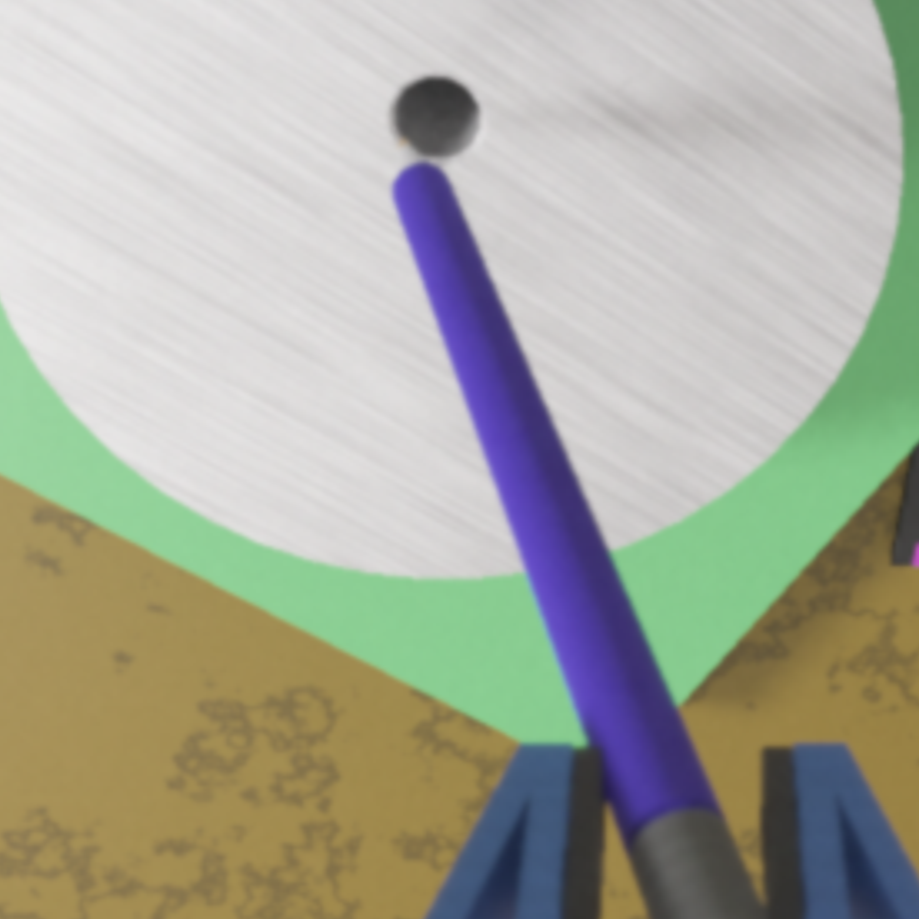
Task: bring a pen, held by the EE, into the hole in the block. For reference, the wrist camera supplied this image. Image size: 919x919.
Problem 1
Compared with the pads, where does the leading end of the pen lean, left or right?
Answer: left
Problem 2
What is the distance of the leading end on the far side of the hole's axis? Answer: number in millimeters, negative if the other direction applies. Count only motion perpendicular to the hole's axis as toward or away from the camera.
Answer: -1
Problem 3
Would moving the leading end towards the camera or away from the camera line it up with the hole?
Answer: away
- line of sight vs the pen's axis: 23 degrees
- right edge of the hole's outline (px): (481, 125)
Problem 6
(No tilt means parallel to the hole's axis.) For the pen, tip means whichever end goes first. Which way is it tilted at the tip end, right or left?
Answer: left
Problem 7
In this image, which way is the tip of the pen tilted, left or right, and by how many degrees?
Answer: Left, 11 degrees
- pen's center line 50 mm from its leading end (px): (476, 331)
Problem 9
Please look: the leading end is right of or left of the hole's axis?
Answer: left
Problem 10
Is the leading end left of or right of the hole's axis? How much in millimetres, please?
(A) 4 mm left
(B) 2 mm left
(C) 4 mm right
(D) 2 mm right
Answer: A
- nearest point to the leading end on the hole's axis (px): (435, 150)
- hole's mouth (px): (437, 119)
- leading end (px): (402, 141)
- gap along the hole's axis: 10 mm
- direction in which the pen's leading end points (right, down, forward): [-0.27, -0.51, 0.82]
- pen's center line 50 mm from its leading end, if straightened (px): (378, 332)
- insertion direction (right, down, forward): [-0.08, -0.51, 0.85]
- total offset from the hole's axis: 4 mm
